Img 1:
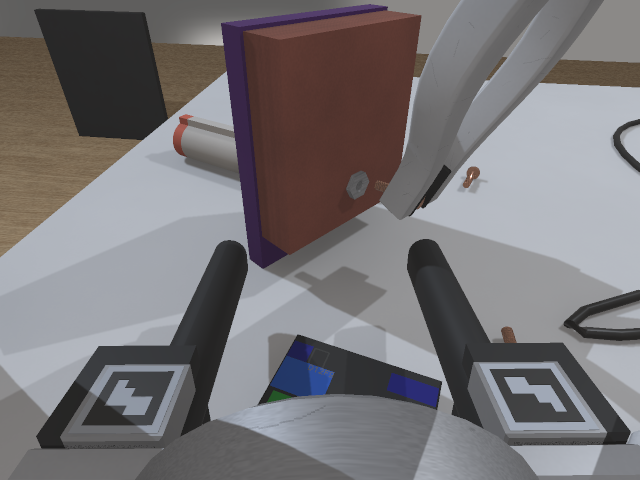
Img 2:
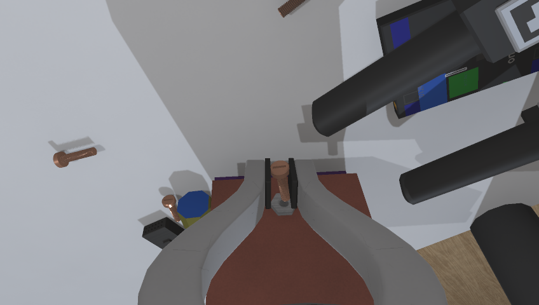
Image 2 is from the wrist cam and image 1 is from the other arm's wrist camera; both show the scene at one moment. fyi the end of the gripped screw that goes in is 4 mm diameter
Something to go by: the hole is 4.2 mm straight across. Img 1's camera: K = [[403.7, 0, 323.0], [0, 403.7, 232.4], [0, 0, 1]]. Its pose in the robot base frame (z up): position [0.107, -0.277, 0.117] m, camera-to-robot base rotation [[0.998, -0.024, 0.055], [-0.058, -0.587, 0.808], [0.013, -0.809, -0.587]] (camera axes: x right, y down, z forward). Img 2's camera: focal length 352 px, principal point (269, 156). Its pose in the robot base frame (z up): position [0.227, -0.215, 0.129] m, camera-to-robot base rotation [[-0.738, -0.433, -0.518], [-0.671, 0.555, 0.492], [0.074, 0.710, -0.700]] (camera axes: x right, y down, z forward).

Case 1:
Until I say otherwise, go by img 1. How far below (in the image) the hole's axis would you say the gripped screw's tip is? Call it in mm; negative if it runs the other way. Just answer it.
-3.3
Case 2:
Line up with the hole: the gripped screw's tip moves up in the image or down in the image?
down
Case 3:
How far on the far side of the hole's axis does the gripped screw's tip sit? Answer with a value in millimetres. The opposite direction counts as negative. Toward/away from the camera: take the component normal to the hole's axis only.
-2.4
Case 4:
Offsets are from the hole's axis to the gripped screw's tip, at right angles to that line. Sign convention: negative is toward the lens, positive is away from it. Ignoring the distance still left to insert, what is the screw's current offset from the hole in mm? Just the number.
-2.4
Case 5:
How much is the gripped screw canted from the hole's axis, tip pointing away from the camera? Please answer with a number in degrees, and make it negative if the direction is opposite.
-8.4
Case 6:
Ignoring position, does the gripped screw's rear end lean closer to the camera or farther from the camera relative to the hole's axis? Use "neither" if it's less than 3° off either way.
farther
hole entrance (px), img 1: (360, 186)
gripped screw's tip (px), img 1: (376, 184)
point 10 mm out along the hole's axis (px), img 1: (378, 195)
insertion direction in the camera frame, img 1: [-0.71, -0.42, 0.56]
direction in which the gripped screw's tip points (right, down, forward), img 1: [-0.82, -0.36, 0.45]
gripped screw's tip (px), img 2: (285, 197)
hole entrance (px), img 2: (283, 202)
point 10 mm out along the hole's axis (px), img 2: (284, 187)
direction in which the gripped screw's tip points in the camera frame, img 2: [0.16, 0.69, 0.70]
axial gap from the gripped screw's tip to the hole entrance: 8.4 mm
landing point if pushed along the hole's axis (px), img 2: (285, 209)
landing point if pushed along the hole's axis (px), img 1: (360, 177)
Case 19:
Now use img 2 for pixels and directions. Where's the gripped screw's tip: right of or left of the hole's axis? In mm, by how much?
0.7 mm right
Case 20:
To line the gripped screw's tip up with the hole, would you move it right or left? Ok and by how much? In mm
0.7 mm left
